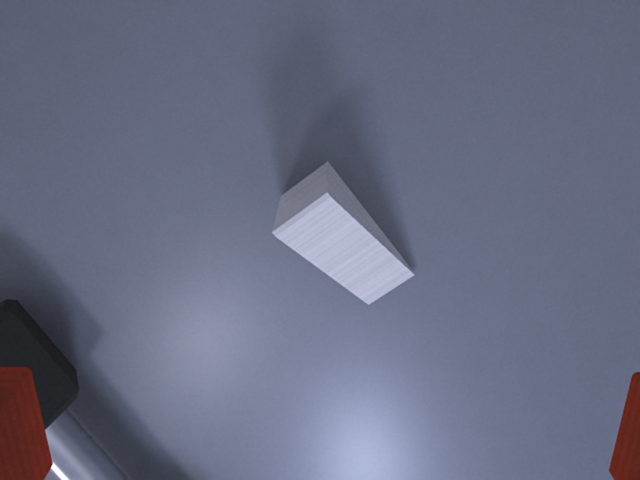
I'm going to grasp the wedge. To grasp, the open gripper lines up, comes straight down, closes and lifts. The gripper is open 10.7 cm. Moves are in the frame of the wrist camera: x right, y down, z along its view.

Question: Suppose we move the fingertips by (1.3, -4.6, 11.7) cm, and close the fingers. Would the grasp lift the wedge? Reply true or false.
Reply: true
